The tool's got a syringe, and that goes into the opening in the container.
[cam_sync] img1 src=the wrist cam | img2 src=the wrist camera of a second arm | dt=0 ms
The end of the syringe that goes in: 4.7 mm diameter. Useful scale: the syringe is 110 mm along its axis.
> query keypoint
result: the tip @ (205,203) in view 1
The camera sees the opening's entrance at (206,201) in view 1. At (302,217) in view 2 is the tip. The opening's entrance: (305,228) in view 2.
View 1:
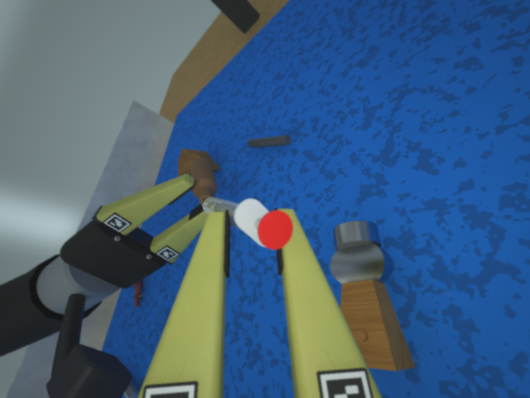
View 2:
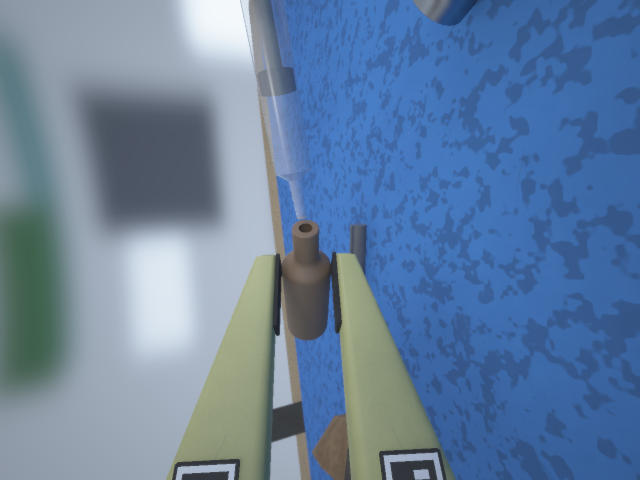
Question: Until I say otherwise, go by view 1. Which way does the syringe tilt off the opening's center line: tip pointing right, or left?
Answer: left
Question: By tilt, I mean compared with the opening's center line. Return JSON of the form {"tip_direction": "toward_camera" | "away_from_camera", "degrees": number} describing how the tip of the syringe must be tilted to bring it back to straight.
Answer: {"tip_direction": "toward_camera", "degrees": 23}
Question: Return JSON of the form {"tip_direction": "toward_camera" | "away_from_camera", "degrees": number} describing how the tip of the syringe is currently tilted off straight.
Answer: {"tip_direction": "away_from_camera", "degrees": 23}
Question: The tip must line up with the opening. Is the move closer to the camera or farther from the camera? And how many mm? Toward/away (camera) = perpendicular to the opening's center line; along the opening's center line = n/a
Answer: farther, 0.9 mm
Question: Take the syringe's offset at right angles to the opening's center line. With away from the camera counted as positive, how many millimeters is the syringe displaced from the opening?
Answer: -0.9 mm
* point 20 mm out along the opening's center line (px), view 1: (207,214)
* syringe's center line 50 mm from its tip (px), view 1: (226,211)
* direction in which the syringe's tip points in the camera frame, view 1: [-0.47, -0.08, 0.88]
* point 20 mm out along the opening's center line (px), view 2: (304,183)
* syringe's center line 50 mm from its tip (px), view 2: (274,67)
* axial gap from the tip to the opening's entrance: 5.2 mm
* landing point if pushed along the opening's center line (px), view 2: (302,228)
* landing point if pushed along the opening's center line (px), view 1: (205,200)
